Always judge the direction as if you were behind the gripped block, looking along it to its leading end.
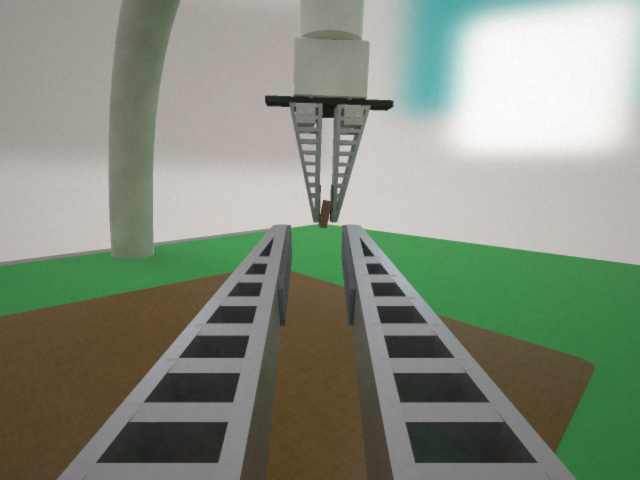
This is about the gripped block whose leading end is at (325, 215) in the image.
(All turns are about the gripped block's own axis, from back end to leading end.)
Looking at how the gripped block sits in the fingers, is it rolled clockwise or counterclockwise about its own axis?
Counterclockwise
